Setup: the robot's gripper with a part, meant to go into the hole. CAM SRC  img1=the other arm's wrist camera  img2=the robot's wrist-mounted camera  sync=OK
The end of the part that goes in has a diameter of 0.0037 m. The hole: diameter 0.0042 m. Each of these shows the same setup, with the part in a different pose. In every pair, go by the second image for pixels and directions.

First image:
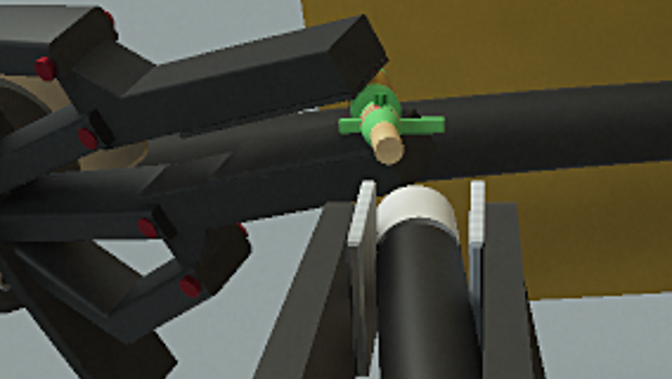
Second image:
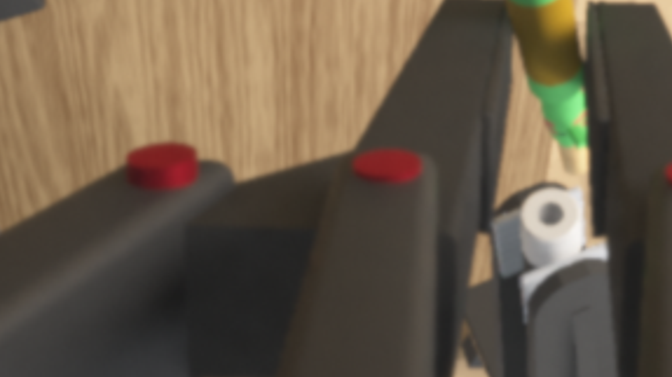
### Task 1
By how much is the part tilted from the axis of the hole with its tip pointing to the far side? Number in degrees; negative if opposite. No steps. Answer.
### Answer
6
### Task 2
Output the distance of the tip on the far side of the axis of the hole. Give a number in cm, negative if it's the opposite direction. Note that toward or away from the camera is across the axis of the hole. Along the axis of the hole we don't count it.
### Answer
-0.10
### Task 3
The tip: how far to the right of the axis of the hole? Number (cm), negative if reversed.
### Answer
0.38
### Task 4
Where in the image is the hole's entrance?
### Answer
[550, 213]

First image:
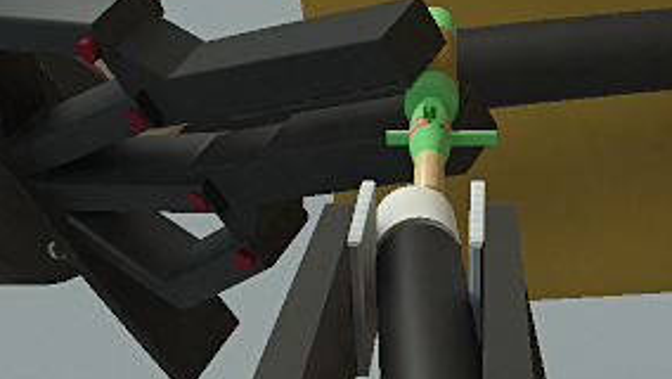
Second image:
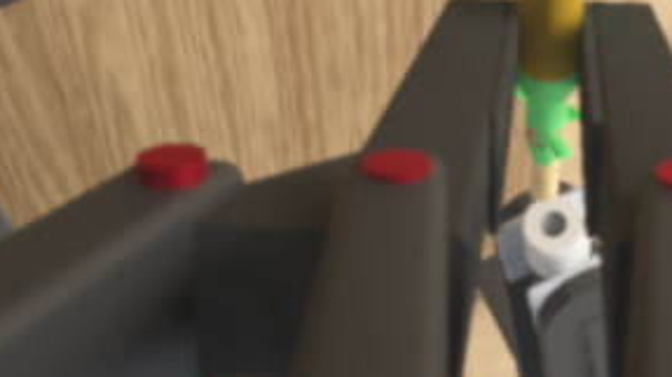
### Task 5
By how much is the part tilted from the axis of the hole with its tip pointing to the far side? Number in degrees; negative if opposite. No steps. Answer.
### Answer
-7
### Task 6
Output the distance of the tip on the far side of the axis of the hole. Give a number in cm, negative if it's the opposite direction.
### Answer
0.19
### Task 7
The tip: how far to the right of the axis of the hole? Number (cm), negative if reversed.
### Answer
-0.08
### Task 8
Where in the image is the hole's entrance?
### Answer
[553, 223]

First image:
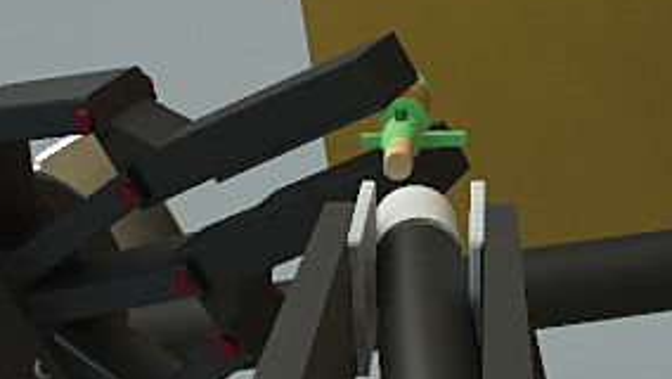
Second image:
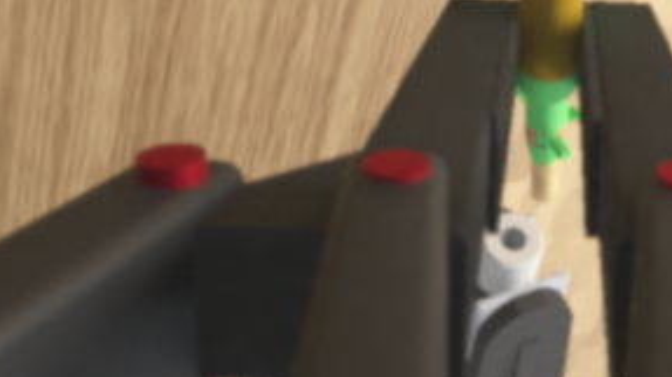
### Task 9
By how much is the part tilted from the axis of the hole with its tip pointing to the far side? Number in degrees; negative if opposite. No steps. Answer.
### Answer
3
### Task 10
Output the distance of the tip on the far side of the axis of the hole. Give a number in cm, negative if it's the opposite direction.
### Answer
-0.02
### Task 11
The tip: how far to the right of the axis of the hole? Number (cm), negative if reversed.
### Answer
0.21
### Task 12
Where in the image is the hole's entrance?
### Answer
[513, 238]

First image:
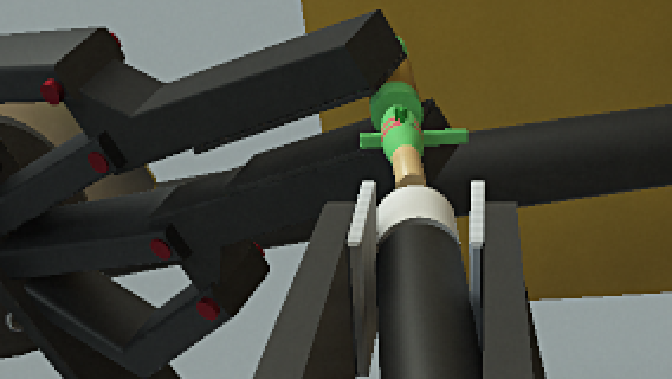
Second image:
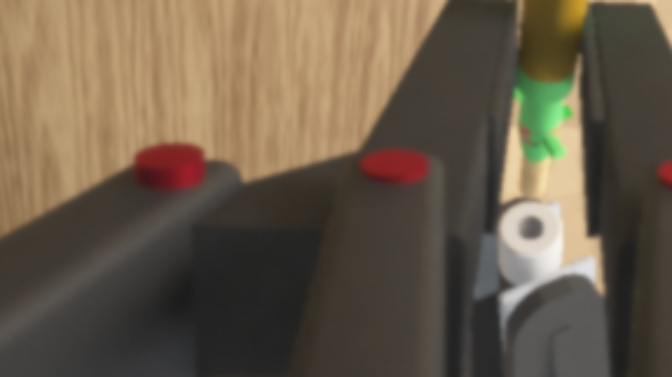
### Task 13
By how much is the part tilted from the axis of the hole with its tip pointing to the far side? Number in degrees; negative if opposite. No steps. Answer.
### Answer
1
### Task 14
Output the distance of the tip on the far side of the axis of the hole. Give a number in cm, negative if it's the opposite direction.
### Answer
0.01
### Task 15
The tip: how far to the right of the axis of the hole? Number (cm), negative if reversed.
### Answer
0.00
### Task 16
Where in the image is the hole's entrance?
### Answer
[530, 227]

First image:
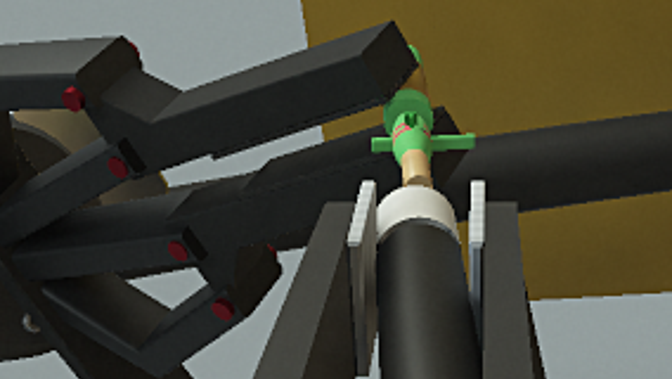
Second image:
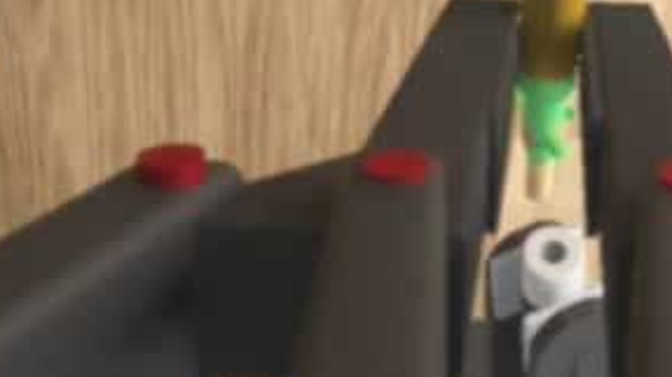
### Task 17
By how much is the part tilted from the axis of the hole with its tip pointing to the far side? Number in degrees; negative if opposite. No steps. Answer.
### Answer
0
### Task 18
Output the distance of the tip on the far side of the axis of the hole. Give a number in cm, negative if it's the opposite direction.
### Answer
-0.02
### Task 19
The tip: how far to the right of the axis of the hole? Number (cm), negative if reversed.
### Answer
-0.28
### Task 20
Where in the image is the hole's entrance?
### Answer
[553, 252]

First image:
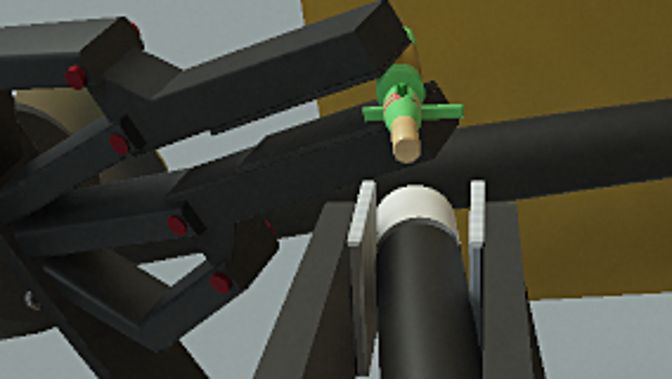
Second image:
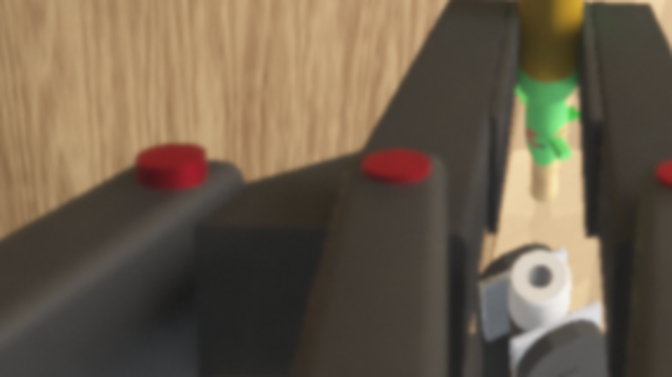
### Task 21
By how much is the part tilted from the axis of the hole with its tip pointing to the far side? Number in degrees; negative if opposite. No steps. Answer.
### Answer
0
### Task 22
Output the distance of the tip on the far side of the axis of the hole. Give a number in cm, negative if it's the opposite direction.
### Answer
0.00
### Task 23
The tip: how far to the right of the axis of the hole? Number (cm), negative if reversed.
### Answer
0.00
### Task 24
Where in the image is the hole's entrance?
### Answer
[539, 276]
